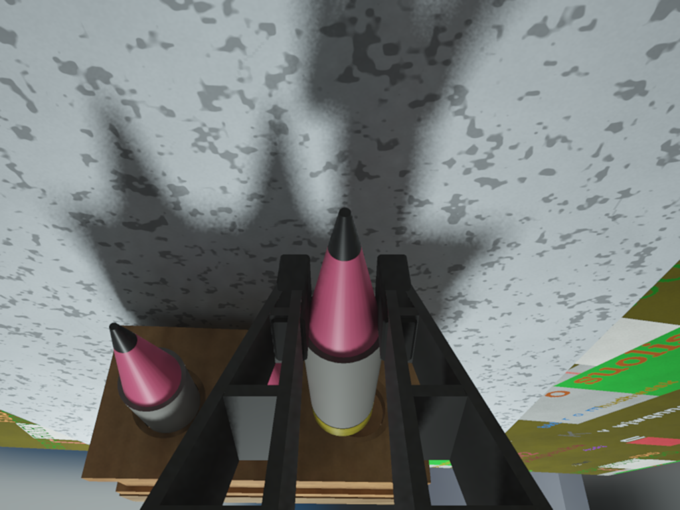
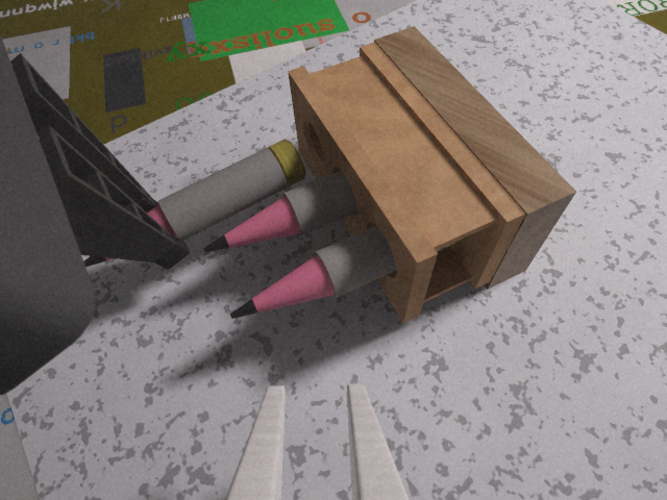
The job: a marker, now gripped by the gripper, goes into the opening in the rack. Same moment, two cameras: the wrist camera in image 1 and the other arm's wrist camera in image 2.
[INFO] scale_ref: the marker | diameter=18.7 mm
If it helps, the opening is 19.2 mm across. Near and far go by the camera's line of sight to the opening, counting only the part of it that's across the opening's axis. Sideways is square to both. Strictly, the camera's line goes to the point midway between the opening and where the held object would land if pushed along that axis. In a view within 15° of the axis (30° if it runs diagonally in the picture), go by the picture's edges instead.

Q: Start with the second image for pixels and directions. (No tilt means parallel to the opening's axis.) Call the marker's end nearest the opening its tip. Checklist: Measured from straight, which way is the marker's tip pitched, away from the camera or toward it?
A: The tip is pitched 1.7° away from the camera.
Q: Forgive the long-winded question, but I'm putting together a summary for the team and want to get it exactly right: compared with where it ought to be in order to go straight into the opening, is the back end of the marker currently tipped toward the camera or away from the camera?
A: Toward
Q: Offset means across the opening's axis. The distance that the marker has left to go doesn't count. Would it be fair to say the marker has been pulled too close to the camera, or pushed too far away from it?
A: pulled
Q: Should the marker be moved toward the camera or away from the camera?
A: away from the camera
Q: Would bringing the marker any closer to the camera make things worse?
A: Yes
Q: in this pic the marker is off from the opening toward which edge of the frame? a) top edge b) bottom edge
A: b
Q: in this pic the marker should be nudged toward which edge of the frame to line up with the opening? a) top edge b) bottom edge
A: a
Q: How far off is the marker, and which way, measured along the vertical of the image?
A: 3 mm toward the bottom
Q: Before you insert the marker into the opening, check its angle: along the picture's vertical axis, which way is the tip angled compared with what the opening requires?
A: Up
